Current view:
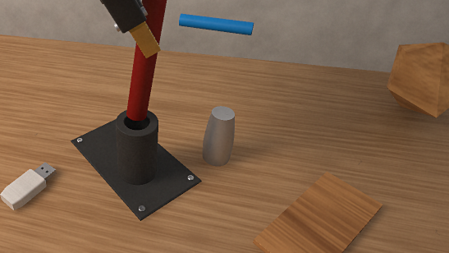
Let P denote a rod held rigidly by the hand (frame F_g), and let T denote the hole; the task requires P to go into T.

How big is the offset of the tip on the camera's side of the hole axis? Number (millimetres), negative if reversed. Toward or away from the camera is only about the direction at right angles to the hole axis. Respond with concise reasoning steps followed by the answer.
Tip at x=136, y=116, hole at x=136, y=121
Gap along the axis ≈ 0.9 mm
Pushed straight in, it lands at x=136, y=117
Its miss has a component of 3.8 px farther from the camera
Scale that way ≈ 0.98 px/mm
Offset = 3.8 / 0.98 = 3.9 mm
Answer: -3.9
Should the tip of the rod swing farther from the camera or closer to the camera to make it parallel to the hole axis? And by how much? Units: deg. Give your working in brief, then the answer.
If it were straight, the rod would be seen about 50° from end-on
It's seen about 53° from end-on
Its back end leans 53 - 50 = 3° farther from the camera, so its tip points closer to the camera
Answer: Farther, 3 degrees
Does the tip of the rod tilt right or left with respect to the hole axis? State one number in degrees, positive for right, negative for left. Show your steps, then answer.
Tip at x=136, y=116
50 mm back along its center line: x=146, y=49
If it were straight, that would be at x=135, y=50
The difference has a component of 10.9 px right
At about 1.71 px/mm, that's 10.9 / 1.71 = 6.4 mm
Its back end leans asin(6.4 / 50) = 7° that way, so its tip points left
Answer: -7
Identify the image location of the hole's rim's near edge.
x=137, y=129
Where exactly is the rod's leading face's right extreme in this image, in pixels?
x=143, y=117
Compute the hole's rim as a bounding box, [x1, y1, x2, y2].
[124, 113, 149, 129]
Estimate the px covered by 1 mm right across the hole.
1.5
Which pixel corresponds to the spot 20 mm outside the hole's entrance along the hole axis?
x=136, y=96
